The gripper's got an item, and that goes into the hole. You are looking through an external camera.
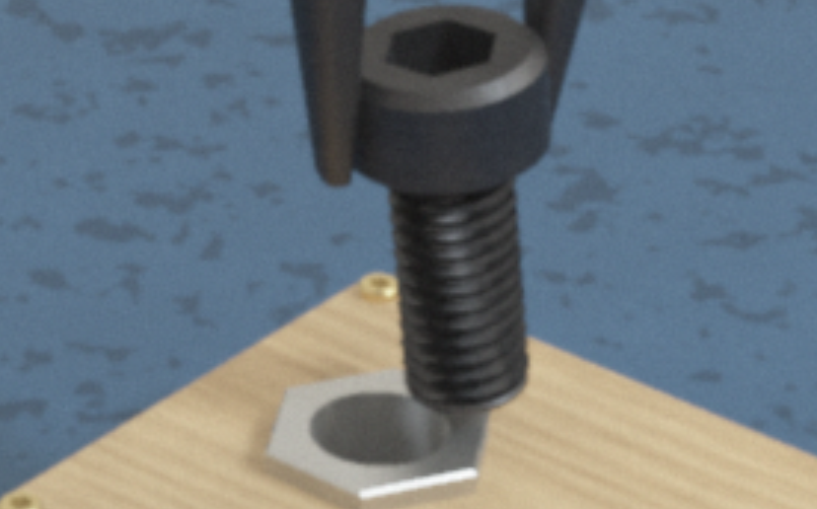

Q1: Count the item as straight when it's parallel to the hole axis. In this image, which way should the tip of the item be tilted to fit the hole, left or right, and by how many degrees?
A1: Left, 6 degrees

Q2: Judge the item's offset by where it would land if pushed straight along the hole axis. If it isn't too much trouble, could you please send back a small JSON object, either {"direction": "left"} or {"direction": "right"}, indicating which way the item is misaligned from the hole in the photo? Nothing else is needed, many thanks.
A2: {"direction": "right"}

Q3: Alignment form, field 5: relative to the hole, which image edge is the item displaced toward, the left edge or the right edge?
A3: Right edge

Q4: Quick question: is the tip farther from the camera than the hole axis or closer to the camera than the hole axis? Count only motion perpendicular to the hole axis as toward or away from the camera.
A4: farther

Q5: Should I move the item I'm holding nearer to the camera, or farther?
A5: I should move it nearer.

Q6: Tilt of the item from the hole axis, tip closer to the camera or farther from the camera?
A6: farther

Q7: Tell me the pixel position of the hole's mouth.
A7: (379, 428)

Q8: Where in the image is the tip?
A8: (467, 382)

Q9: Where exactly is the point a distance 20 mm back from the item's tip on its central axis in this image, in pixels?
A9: (456, 244)

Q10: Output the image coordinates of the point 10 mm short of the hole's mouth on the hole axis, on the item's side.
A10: (381, 359)

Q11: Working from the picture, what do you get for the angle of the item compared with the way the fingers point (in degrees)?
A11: 8

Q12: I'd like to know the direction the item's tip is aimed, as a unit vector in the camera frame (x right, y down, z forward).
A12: [0.05, 0.82, 0.56]

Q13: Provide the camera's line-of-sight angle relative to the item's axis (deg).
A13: 57
